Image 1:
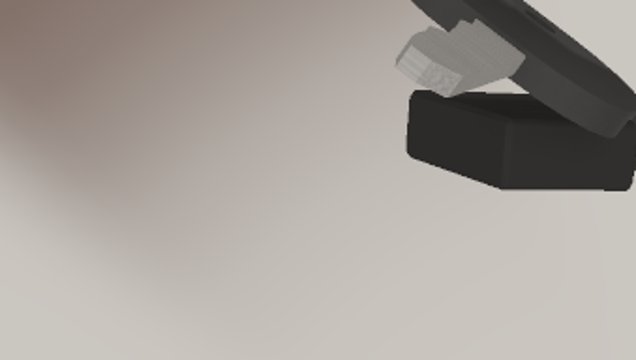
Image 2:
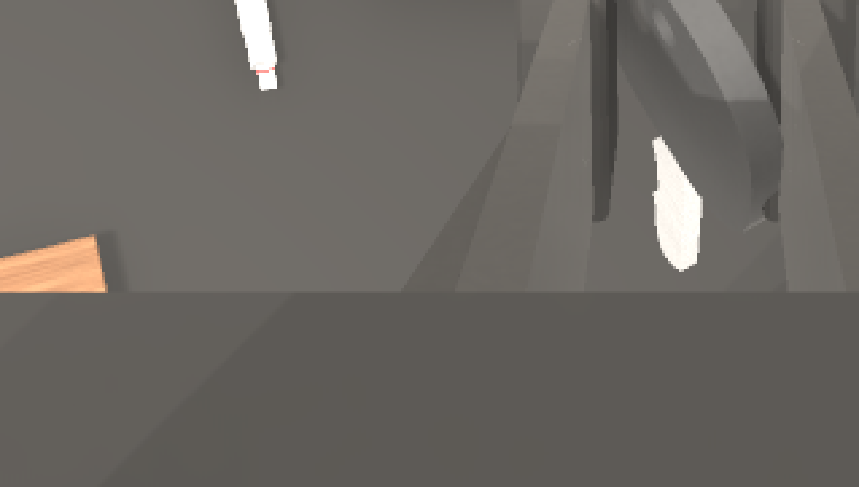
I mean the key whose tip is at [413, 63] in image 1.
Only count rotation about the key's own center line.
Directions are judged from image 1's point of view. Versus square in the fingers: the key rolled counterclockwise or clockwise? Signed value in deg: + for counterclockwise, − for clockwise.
-31
